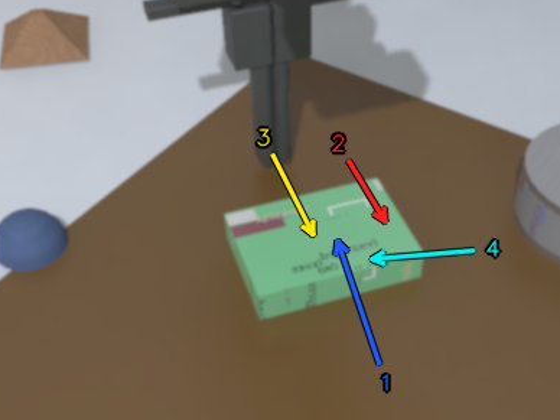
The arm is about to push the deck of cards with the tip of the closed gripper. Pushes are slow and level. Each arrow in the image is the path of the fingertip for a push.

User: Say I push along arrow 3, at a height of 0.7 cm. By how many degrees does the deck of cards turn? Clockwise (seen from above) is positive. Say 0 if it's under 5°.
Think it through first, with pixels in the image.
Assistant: The push goes from (273, 155) to (313, 234).
In the image, it goes mostly down.
The center of mass is at (321, 245).
The push's line passes through the center of mass.
Pushing down, through the center of mass, slides it with almost no turn.
Answer: 0
